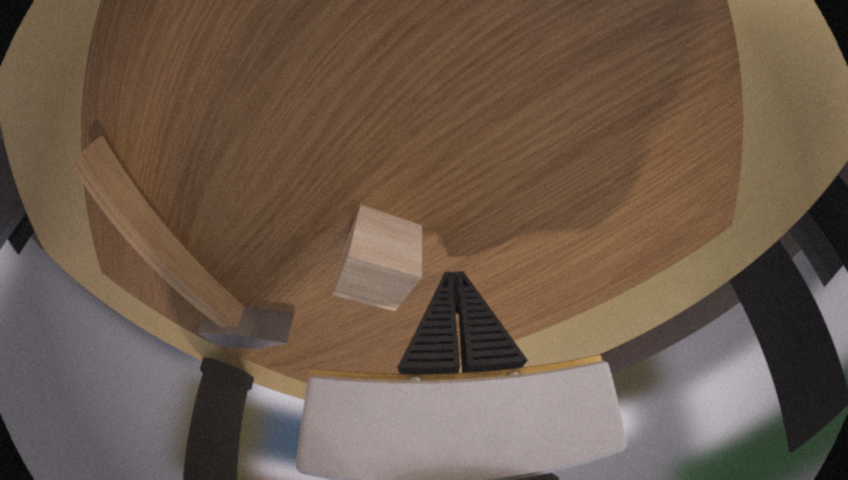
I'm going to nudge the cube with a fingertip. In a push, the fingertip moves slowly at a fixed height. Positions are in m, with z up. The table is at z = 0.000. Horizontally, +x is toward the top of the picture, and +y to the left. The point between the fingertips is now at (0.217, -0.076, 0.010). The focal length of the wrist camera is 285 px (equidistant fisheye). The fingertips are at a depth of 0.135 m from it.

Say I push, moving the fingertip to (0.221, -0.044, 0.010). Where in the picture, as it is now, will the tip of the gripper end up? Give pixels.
(385, 271)

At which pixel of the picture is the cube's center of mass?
(377, 259)

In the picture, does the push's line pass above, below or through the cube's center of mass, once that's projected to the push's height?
Below it

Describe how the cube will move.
It slides, and turns clockwise by about 45° (seen from above).

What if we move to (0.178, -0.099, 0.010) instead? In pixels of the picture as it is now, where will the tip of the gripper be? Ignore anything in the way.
(486, 314)
